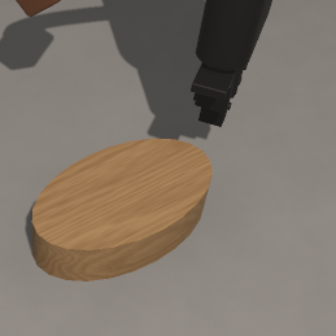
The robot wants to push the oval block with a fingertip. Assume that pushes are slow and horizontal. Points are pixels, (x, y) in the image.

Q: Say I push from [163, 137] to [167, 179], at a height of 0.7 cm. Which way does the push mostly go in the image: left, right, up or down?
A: down

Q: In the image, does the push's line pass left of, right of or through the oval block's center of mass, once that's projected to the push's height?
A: Right of it

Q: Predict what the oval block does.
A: It slides, and turns clockwise by about 15° (seen from above).
